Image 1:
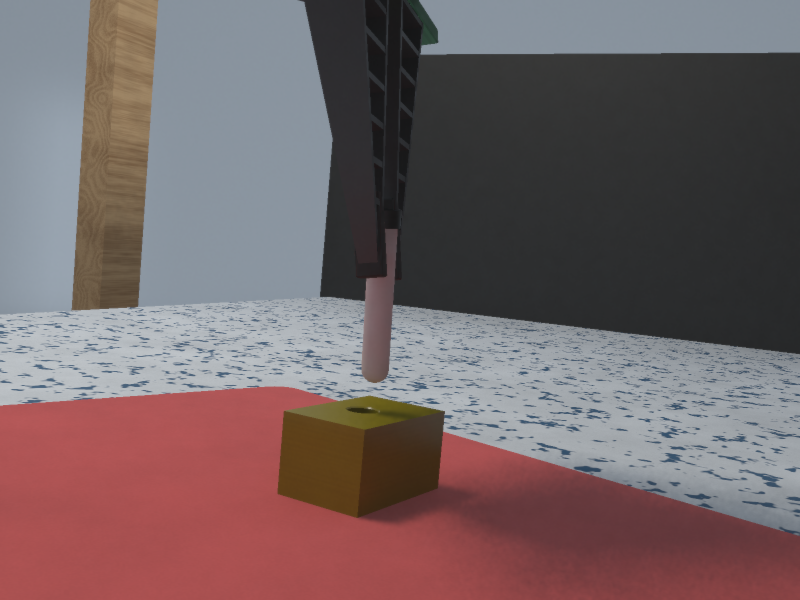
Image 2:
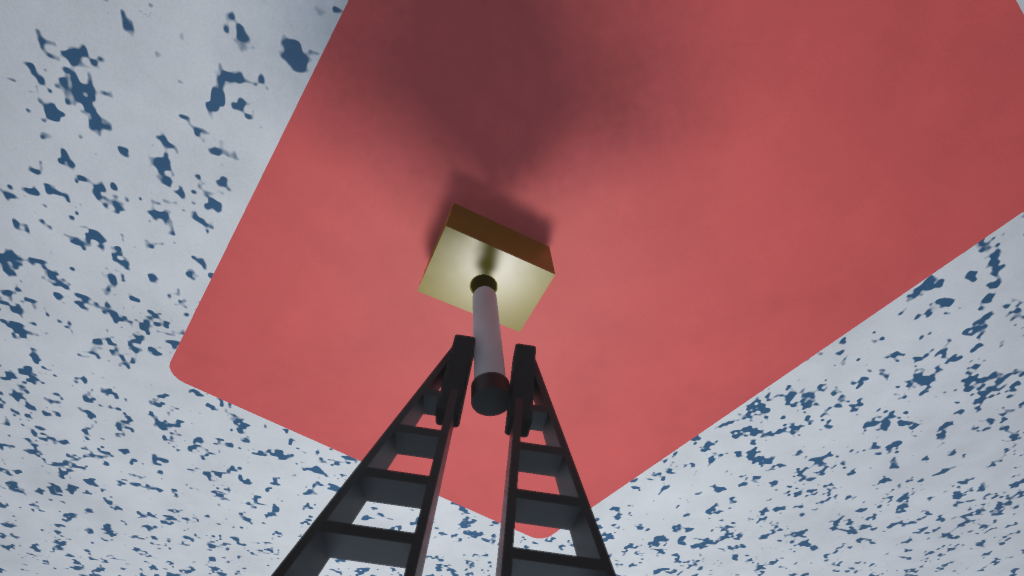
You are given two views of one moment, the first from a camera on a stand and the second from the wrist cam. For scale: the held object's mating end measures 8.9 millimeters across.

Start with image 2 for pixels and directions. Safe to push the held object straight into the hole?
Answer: Not yet. Swing the held object's tail end 4.7° left, pivoting on its leading end. Shift the held object 3.1 mm farther from the camera. Then push it straight in.
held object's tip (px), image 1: [374, 382]
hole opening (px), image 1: [362, 409]
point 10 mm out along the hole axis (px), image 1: [365, 379]
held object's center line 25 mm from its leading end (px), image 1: [378, 305]
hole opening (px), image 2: [483, 286]
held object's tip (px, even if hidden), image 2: [484, 292]
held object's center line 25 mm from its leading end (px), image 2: [486, 331]
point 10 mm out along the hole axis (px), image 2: [482, 299]
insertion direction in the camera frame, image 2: [-0.01, -0.50, 0.87]
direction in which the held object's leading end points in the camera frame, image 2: [-0.09, -0.51, 0.85]
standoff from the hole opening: 9.5 mm
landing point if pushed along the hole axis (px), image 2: [485, 279]
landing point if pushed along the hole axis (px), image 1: [371, 411]
